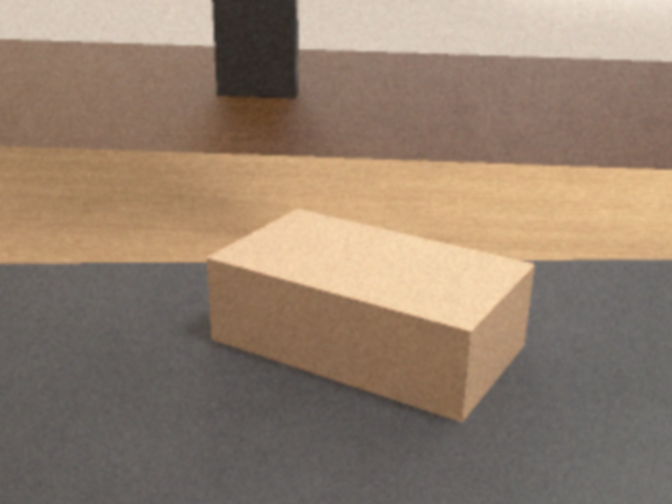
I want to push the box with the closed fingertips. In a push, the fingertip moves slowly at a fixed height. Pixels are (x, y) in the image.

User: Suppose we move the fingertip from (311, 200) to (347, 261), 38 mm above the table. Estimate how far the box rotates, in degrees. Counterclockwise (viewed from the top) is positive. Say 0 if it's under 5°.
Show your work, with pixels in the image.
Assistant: In the image, it goes mostly down.
The center of mass is at (369, 302). Projected to the push's height, it's at (370, 272).
The push's line passes left of the center of mass.
Pushing down, left of the center of mass, turns it counterclockwise.
Answer: 19
